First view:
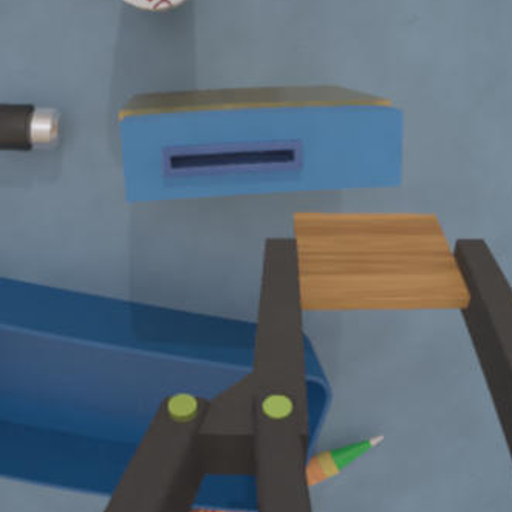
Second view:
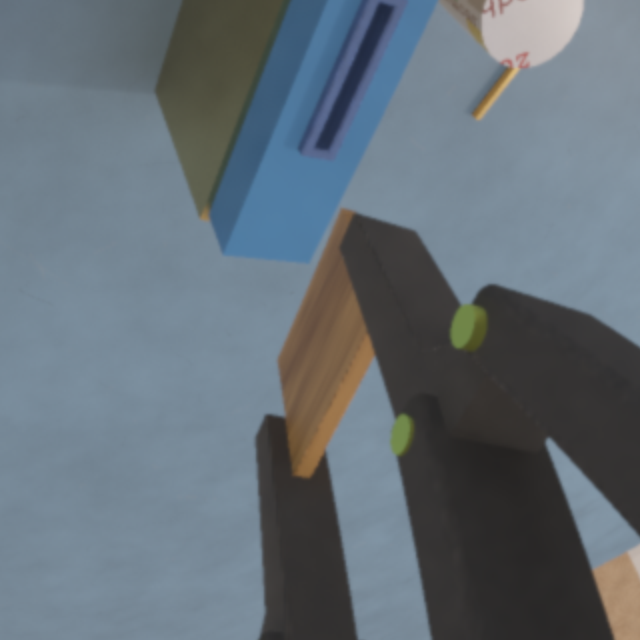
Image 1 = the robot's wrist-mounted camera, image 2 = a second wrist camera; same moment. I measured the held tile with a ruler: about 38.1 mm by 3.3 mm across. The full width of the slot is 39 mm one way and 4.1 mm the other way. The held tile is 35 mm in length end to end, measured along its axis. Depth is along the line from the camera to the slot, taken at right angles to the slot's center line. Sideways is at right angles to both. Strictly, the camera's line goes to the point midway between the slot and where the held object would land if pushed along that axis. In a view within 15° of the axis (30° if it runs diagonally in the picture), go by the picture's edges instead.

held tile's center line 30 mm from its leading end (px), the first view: (383, 289)
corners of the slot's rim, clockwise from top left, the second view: (379, 2), (395, 7), (329, 152), (314, 149)
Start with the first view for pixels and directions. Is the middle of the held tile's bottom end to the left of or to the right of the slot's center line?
right
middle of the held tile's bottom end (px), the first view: (365, 218)
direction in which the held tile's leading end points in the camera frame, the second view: [0.01, -0.59, 0.81]
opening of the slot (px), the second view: (353, 80)
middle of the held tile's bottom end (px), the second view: (314, 289)
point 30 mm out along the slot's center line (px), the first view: (243, 181)
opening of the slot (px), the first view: (233, 159)
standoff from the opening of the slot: 36.2 mm
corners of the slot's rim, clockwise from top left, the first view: (170, 156), (294, 149), (294, 162), (171, 169)
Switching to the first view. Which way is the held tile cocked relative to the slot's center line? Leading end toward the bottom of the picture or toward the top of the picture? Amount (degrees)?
up, 15°
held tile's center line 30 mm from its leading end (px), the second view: (337, 381)
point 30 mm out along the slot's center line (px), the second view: (410, 155)
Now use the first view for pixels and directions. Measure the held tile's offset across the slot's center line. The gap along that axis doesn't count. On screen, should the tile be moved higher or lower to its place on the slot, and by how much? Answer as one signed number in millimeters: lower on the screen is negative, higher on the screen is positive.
+9.4 mm
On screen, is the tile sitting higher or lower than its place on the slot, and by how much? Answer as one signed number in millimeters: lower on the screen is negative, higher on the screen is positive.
-9.4 mm
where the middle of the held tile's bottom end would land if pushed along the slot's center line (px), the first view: (331, 185)
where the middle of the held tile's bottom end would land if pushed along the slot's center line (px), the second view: (266, 184)
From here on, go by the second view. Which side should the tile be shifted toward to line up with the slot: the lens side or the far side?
the lens side
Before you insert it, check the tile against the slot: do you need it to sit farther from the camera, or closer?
Closer
